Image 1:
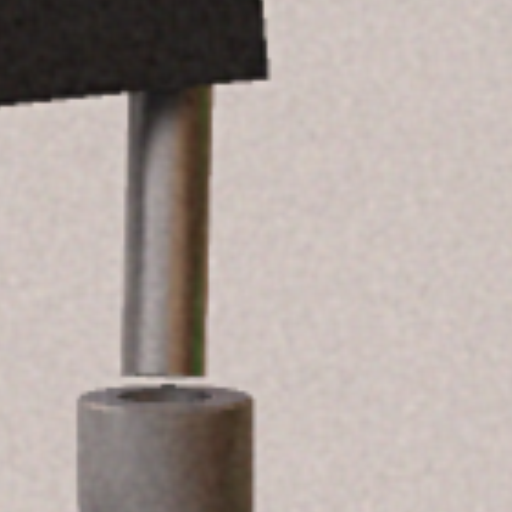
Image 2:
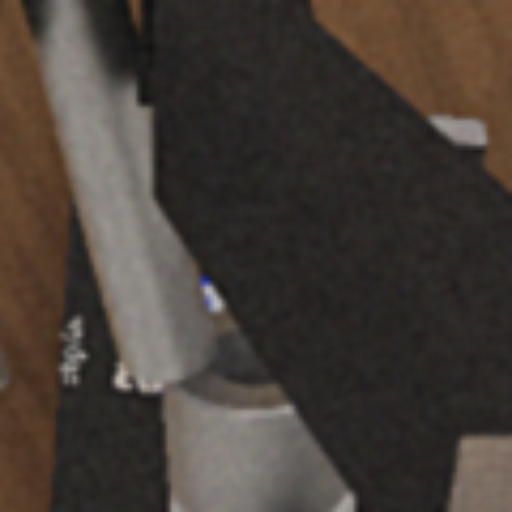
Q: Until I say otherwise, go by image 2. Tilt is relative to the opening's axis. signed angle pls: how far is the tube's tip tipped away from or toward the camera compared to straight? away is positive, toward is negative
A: -2°

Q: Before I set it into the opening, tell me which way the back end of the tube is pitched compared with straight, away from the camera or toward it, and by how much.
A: Away from the camera by 2°

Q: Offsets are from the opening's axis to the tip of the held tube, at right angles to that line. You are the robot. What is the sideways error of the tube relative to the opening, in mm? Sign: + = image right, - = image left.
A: -7.0 mm

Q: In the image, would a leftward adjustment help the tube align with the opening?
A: No

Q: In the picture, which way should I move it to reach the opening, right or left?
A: right

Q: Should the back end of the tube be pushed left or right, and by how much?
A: Right, 9°

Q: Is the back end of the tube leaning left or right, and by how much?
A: Left, 9°

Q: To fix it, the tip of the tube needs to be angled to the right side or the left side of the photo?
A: It needs to be angled to the left side.
